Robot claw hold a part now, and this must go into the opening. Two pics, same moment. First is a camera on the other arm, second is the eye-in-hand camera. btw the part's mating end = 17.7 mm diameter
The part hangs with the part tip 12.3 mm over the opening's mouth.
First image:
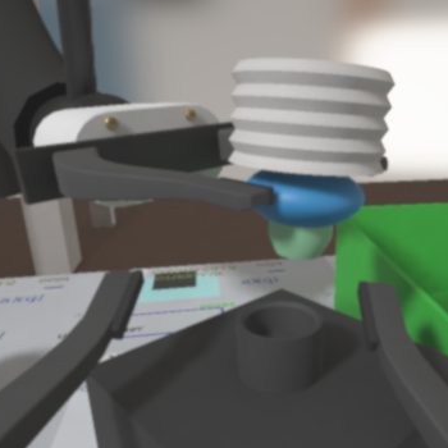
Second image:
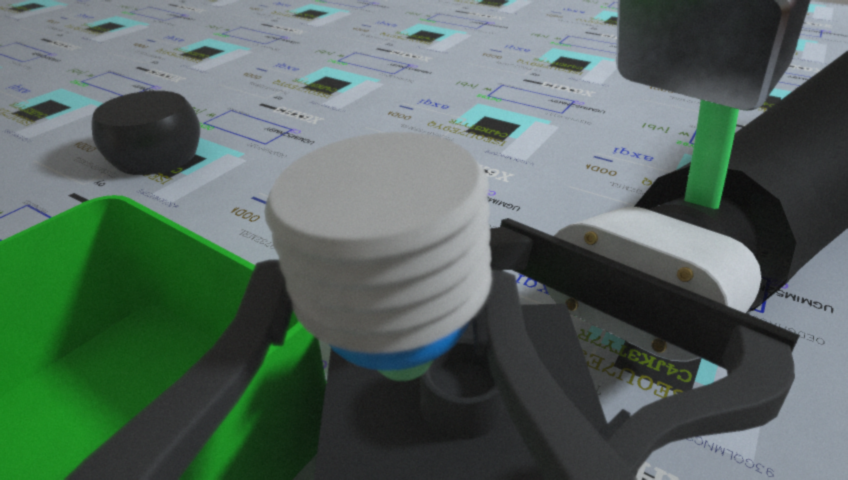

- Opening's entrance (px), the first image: [279, 318]
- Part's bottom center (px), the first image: [298, 252]
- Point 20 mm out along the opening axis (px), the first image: [278, 244]
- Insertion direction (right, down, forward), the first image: [0.01, 0.94, 0.34]
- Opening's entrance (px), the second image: [464, 366]
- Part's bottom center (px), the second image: [404, 359]
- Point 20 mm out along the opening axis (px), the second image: [467, 310]
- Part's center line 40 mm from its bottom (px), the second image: [380, 215]
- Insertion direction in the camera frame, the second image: [0.00, 0.80, 0.60]
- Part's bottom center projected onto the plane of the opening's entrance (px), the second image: [405, 392]
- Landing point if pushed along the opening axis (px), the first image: [298, 292]
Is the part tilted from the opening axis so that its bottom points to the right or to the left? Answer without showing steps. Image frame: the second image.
Right
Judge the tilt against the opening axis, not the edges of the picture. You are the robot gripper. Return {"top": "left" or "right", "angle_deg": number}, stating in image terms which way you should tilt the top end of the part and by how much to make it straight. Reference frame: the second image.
{"top": "right", "angle_deg": 5}
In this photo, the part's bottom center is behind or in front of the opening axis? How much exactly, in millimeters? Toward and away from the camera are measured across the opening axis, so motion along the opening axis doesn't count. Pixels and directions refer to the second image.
In front, 8.6 mm
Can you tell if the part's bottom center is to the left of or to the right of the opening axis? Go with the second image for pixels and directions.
Left
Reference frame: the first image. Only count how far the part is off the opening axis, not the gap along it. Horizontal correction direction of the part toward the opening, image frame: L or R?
L
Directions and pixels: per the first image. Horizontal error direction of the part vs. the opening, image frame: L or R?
R
